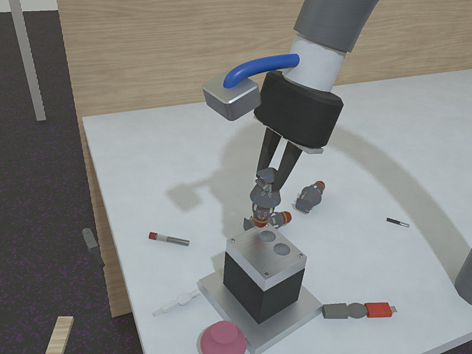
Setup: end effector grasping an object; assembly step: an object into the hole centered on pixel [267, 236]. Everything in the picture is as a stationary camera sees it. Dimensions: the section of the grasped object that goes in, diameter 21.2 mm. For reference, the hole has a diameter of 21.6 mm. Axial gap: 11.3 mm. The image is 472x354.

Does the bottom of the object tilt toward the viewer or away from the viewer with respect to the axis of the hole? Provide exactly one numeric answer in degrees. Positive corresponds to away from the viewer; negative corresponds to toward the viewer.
0

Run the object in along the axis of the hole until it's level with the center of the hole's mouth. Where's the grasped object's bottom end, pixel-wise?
(258, 229)

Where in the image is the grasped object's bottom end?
(259, 223)

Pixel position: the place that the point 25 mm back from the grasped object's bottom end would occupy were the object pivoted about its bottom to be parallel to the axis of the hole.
(261, 208)

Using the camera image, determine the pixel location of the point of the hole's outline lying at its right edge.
(275, 237)

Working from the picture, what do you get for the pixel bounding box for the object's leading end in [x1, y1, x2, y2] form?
[253, 219, 265, 227]

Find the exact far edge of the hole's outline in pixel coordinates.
(268, 230)

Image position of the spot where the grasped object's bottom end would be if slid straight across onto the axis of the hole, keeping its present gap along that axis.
(268, 229)

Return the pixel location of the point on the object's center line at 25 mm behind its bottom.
(262, 209)

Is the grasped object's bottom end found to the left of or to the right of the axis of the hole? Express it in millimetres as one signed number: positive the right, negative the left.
-12.3

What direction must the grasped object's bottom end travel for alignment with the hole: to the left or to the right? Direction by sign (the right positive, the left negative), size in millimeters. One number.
+12.3

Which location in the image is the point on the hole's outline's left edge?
(259, 234)

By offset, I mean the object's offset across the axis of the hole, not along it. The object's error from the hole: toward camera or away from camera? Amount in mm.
Away from camera, 9.3 mm.
